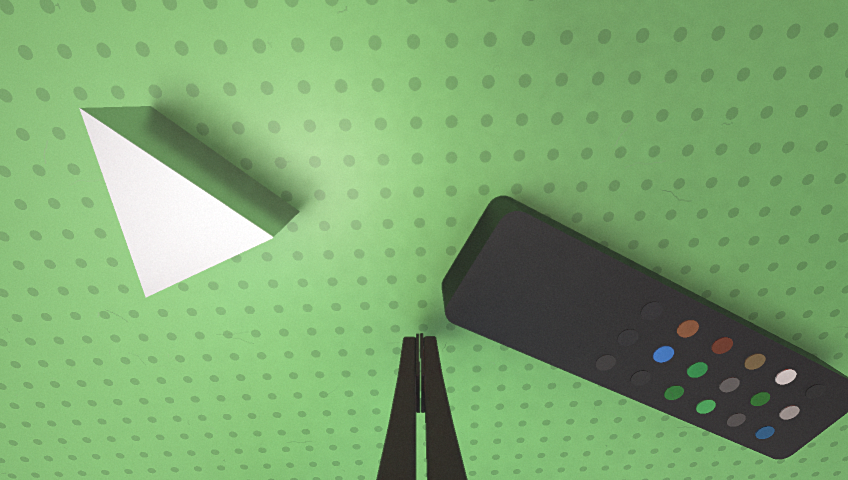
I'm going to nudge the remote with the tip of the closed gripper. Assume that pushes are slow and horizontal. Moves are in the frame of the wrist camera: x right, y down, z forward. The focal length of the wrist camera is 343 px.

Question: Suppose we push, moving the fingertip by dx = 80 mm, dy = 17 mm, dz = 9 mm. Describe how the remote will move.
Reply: It slides along with almost no turn.

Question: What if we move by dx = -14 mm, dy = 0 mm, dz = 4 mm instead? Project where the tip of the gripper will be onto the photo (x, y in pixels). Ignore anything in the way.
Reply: (381, 346)

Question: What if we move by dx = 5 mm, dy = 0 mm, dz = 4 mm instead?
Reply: (434, 346)
